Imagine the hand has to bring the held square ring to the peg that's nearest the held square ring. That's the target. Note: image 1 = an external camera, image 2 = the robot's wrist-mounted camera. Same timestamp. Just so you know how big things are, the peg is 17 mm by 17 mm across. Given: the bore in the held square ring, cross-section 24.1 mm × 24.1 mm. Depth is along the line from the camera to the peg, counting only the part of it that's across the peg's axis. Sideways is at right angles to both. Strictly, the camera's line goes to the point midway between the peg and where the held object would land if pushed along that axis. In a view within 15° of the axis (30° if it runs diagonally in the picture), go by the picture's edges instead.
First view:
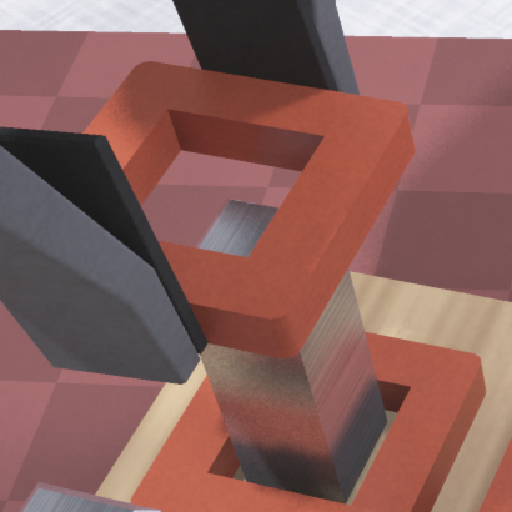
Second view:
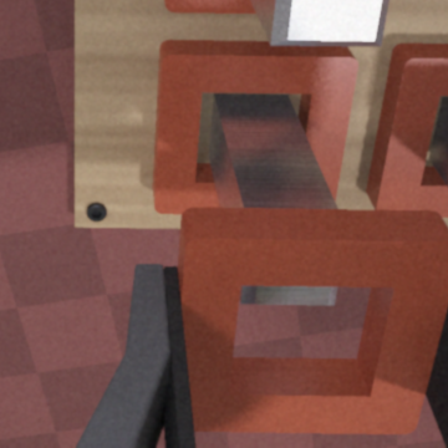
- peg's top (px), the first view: (252, 238)
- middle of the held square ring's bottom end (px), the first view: (219, 221)
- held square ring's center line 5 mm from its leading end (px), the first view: (210, 194)
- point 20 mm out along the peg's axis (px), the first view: (217, 127)
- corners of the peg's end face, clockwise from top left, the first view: (230, 199), (314, 214), (274, 279), (188, 263)
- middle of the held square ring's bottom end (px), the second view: (297, 306)
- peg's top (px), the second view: (295, 276)
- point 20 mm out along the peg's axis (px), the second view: (327, 376)
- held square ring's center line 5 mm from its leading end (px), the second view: (304, 330)
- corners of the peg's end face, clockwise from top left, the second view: (262, 246), (338, 247), (327, 305), (254, 304)
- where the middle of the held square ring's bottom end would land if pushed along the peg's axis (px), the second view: (293, 295)
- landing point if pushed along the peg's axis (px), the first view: (223, 234)
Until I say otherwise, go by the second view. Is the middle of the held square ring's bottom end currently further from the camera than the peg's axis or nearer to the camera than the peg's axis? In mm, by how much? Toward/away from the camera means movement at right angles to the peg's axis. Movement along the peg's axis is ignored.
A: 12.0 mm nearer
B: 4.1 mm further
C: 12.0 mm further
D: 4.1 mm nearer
B
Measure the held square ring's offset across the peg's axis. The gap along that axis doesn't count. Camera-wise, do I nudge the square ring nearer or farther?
nearer
